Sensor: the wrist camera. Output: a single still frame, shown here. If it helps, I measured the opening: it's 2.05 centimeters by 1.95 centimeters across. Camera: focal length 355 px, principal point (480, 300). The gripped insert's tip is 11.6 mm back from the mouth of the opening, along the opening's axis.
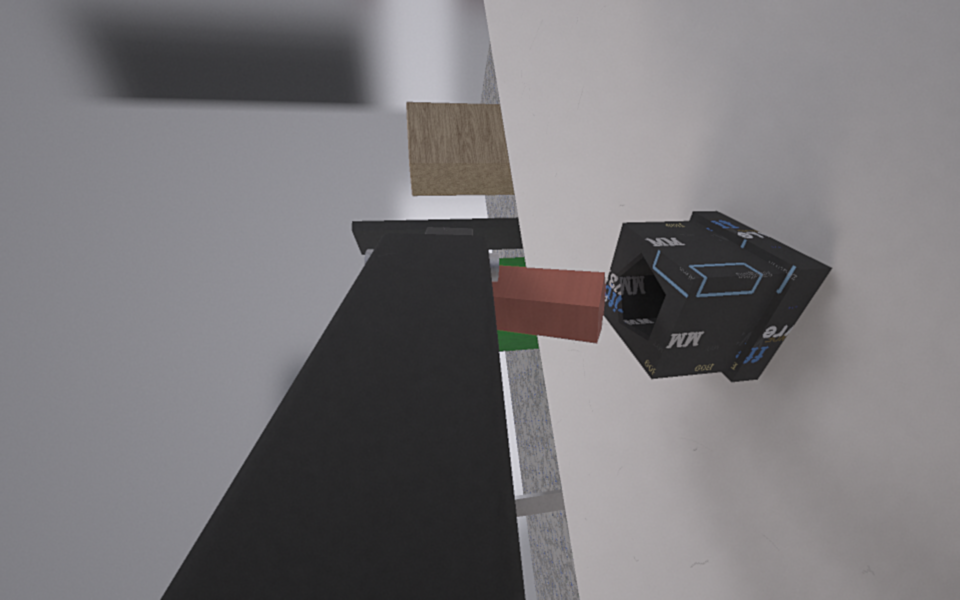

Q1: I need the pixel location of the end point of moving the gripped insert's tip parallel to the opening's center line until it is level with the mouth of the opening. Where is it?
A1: (644, 305)
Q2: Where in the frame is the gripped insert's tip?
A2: (601, 308)
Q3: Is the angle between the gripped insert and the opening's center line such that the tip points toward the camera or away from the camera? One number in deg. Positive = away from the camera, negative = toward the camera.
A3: -32
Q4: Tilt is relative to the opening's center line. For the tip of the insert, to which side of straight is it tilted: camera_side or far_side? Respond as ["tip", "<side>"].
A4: ["tip", "camera_side"]
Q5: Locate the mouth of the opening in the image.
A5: (636, 297)
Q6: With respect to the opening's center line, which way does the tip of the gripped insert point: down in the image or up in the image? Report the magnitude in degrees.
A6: Down, 10°
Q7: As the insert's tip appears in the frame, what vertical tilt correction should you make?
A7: Tip tilted up
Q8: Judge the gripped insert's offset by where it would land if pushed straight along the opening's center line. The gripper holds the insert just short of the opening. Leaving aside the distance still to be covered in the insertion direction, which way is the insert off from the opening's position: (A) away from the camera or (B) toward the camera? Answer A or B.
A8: B
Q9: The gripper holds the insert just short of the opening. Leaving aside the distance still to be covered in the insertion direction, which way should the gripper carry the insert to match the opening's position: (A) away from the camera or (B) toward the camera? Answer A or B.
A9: A
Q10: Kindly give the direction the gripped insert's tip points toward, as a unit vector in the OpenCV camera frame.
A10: [0.91, 0.10, -0.39]
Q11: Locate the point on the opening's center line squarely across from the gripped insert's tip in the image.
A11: (595, 299)
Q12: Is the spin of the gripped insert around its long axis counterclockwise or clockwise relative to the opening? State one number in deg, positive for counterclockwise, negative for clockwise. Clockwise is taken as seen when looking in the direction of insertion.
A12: 0
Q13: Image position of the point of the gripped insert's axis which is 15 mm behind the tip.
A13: (542, 302)
